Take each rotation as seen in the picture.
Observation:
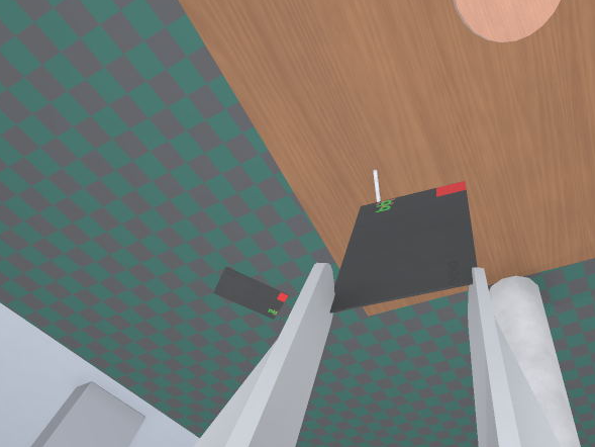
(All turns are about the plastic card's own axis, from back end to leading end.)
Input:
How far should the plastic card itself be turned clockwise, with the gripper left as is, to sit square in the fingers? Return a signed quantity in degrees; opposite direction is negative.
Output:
16.3
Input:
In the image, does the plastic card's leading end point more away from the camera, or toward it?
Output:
away
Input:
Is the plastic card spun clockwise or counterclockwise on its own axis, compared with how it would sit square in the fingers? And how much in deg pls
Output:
16.3° counterclockwise
